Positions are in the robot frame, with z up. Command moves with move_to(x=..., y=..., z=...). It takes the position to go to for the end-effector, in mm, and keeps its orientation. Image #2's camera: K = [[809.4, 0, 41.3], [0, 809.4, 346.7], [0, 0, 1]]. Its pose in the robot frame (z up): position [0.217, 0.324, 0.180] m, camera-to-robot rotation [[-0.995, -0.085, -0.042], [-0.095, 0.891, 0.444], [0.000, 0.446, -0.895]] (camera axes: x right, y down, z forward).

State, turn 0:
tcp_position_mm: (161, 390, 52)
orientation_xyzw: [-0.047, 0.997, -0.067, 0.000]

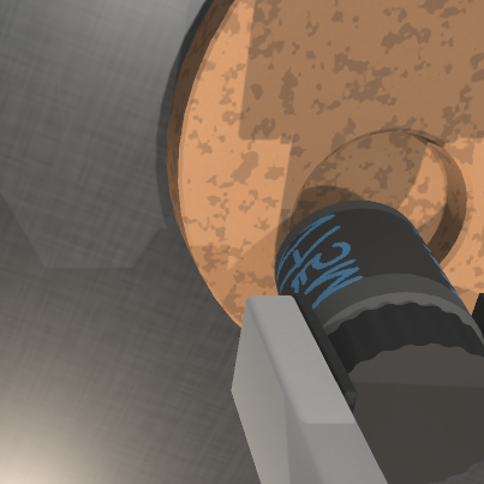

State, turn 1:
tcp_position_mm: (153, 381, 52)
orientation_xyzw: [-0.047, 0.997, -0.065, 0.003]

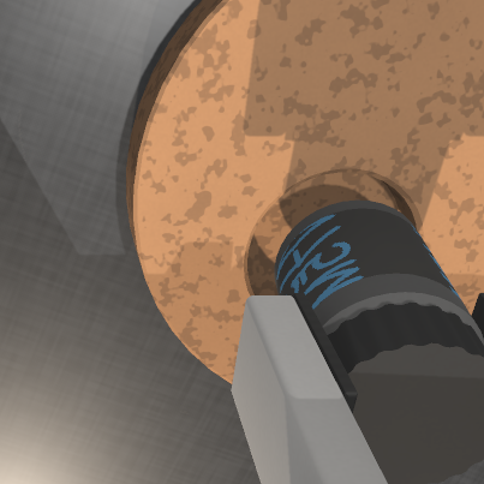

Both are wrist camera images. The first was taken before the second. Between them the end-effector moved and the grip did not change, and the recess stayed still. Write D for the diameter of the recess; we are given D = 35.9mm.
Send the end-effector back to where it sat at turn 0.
move_to(x=161, y=390, z=52)

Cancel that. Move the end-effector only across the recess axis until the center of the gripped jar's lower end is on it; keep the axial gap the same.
move_to(x=155, y=381, z=52)

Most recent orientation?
[-0.047, 0.997, -0.065, 0.003]

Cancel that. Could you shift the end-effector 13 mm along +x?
move_to(x=166, y=381, z=52)
